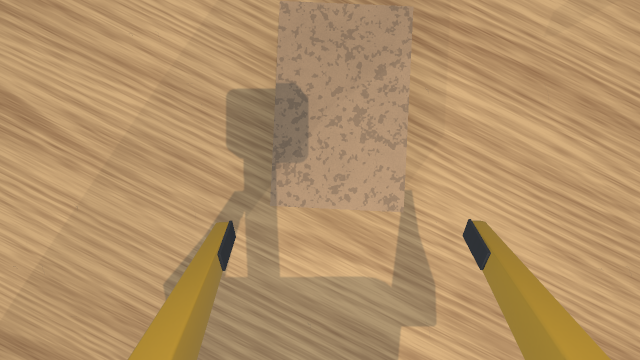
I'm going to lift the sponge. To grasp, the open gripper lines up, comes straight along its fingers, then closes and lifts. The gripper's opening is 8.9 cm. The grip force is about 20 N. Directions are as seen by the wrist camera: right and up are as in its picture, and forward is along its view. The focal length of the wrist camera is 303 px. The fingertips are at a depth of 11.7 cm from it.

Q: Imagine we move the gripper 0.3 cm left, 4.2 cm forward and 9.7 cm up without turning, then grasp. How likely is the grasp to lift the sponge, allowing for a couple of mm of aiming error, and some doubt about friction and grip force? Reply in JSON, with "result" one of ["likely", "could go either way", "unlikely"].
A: {"result": "could go either way"}
